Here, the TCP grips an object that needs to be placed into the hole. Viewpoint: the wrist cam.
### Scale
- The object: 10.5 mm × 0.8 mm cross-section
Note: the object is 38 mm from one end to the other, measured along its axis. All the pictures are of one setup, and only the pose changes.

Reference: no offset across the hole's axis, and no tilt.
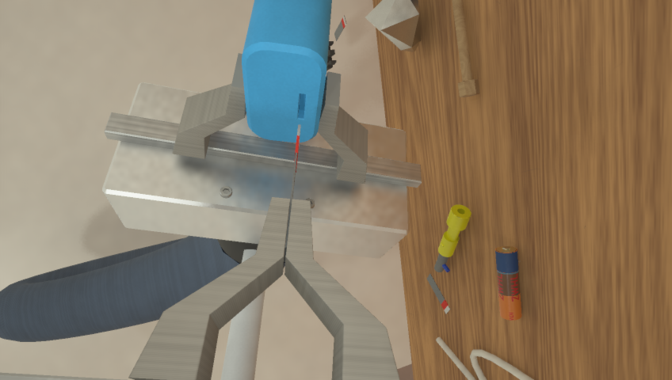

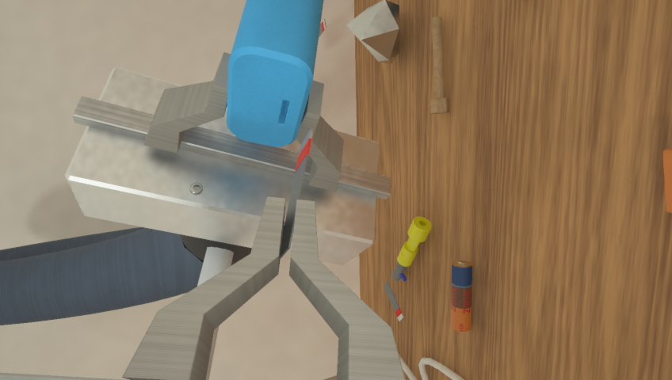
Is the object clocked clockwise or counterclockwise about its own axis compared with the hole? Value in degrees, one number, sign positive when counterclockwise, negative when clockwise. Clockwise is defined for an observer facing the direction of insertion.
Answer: -8.2
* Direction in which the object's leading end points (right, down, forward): [0.12, -0.85, 0.52]

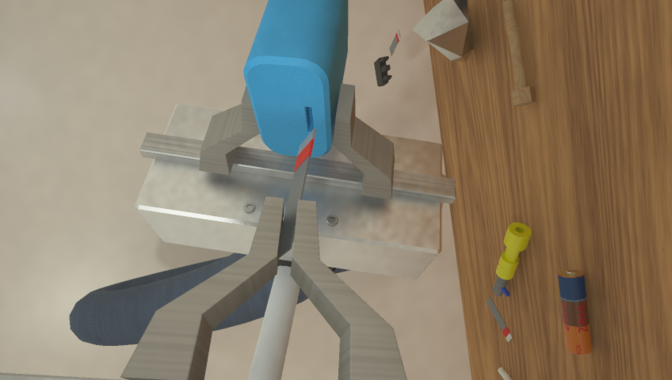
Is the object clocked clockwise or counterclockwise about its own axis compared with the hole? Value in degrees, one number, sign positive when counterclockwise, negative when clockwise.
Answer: -30.0
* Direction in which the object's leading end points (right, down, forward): [0.13, -0.84, 0.52]

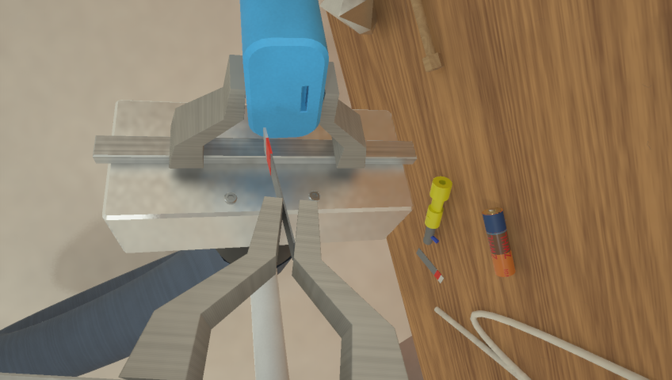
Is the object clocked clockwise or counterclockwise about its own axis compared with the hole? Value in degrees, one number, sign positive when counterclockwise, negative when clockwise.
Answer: 0.0
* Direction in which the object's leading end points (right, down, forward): [-0.28, -0.82, 0.51]

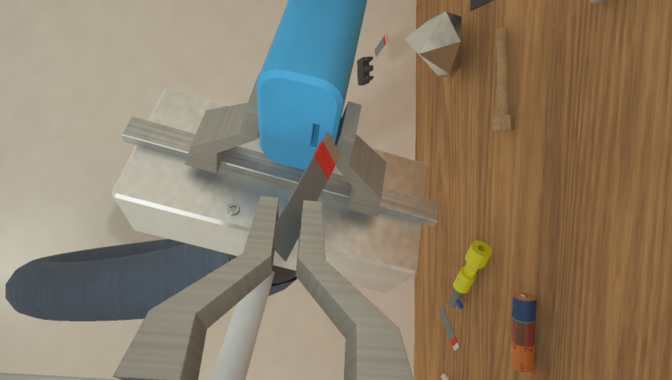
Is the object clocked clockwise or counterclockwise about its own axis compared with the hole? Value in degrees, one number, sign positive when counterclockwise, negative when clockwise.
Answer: 30.1
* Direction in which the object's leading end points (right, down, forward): [0.38, -0.78, 0.50]

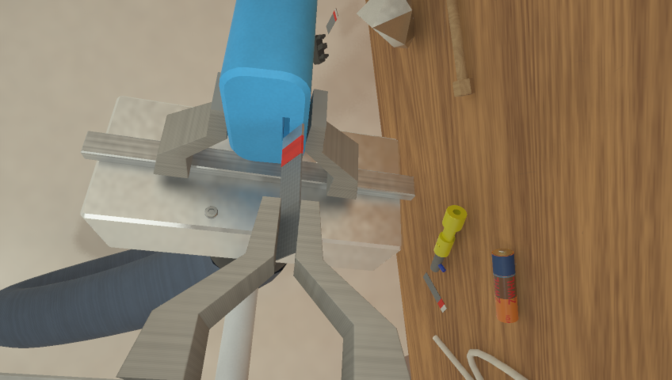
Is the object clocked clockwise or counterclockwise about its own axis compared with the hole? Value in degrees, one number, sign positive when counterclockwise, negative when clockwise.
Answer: -31.2
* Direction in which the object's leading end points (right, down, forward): [0.00, -0.90, 0.43]

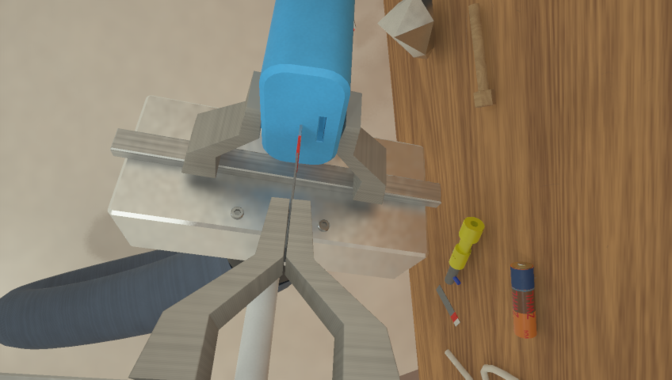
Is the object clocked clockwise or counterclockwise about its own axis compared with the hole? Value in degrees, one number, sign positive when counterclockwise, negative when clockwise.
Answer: 0.0
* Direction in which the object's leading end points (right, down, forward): [0.06, -0.87, 0.50]

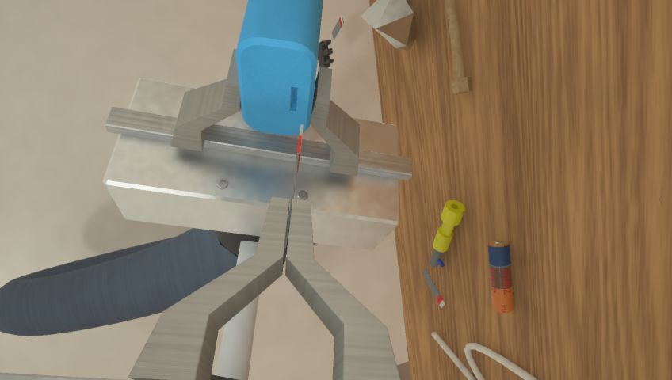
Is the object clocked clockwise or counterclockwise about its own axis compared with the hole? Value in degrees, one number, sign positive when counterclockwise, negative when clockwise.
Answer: 0.0
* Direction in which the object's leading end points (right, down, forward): [0.07, -0.87, 0.49]
